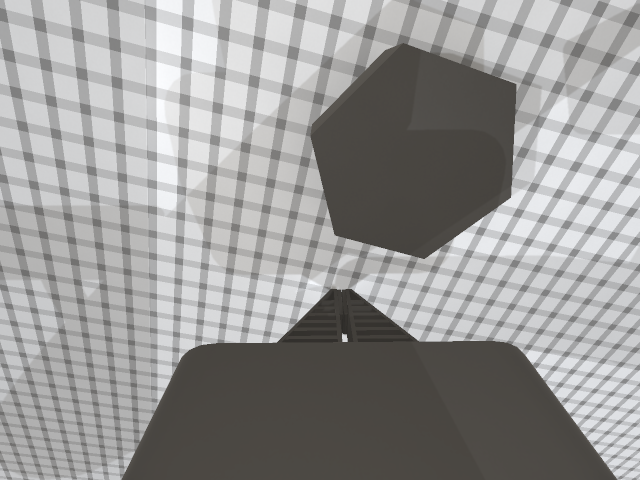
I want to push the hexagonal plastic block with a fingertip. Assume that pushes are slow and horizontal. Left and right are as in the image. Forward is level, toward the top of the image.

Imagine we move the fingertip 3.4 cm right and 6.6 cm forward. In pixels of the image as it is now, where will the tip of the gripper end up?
[430, 168]

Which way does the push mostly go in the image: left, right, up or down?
up

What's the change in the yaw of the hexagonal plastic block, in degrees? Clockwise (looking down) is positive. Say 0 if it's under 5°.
-21

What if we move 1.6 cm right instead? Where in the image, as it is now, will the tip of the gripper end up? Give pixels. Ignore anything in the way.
[371, 299]

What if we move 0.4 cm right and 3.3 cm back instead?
[346, 347]

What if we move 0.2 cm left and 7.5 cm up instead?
[351, 463]
